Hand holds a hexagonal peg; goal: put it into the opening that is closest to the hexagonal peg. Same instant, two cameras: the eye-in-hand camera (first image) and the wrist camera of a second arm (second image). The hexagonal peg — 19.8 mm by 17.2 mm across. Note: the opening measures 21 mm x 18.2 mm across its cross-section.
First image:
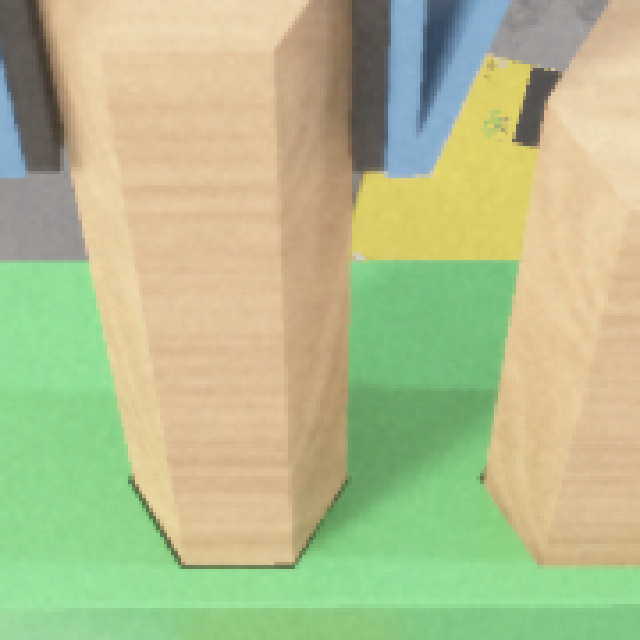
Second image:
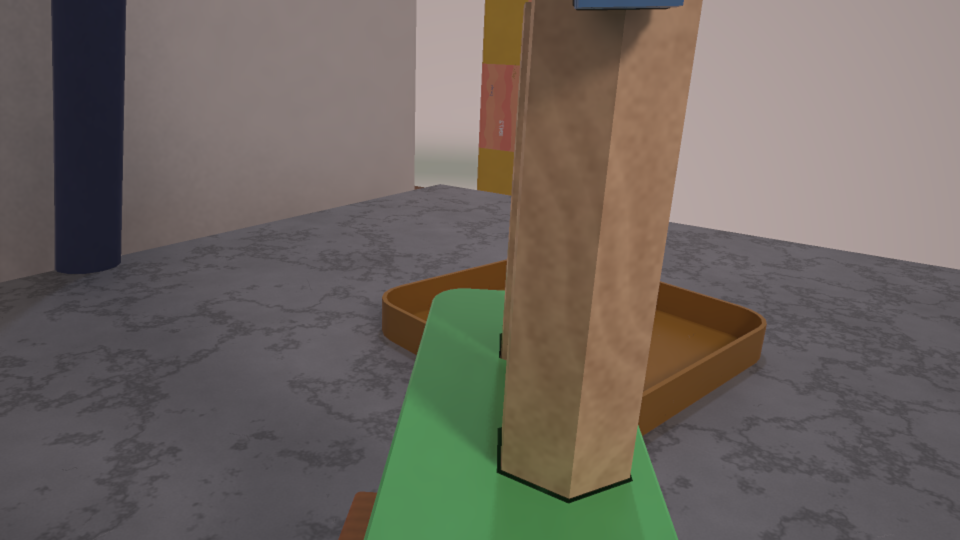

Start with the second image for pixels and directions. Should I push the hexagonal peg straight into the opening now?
Yes. It's lined up and straight, so guide it straight in.
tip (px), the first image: (240, 479)
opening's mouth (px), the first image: (239, 479)
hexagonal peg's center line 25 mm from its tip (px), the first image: (228, 353)
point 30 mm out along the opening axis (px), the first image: (223, 323)
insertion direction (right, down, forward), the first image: [-0.01, 0.42, 0.91]
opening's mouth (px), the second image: (561, 453)
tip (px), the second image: (562, 451)
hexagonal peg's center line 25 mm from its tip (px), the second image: (580, 286)
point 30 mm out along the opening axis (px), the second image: (583, 250)
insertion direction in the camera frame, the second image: [-0.05, 0.94, 0.34]
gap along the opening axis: 0.2 mm
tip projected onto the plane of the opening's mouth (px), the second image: (562, 452)
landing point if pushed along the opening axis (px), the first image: (240, 480)
